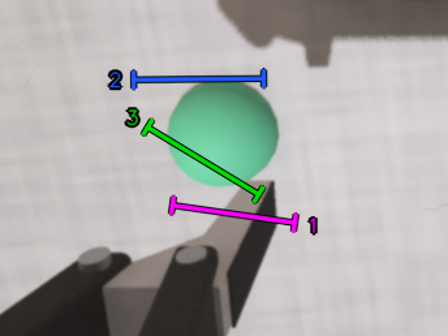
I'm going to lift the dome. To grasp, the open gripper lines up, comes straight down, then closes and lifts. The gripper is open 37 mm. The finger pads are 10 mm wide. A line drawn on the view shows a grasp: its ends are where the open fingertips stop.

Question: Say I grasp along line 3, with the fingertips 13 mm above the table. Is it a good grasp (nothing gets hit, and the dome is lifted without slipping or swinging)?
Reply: No
